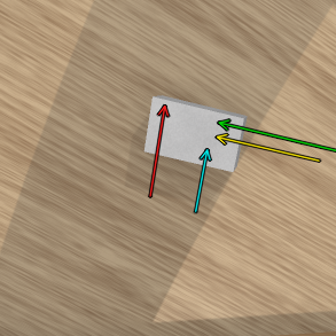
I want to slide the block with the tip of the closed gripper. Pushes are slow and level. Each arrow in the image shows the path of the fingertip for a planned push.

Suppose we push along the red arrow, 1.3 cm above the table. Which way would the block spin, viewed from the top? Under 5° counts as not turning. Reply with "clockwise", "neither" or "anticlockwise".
clockwise
